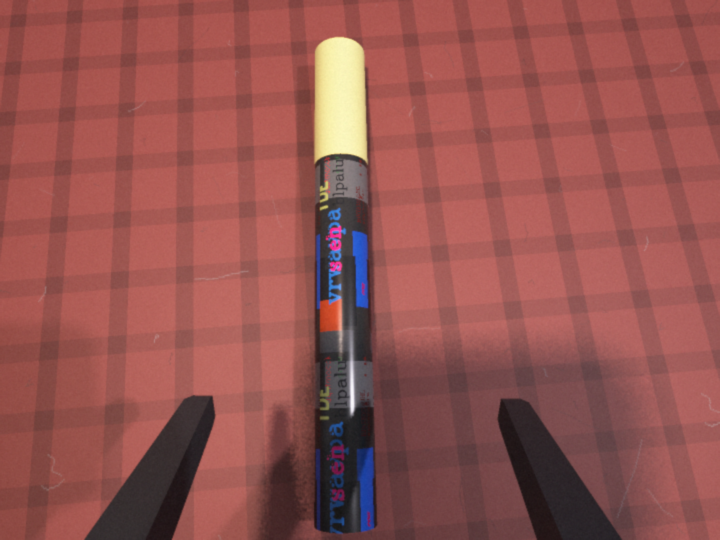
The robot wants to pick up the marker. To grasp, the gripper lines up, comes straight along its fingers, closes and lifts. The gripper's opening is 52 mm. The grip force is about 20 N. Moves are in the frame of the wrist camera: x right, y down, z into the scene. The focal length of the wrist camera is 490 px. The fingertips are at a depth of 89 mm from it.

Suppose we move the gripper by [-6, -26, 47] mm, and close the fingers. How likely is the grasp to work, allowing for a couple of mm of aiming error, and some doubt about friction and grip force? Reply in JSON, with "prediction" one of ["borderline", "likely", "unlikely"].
{"prediction": "borderline"}

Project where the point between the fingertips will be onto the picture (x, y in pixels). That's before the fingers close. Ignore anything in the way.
[336, 267]

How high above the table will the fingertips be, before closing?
14 mm
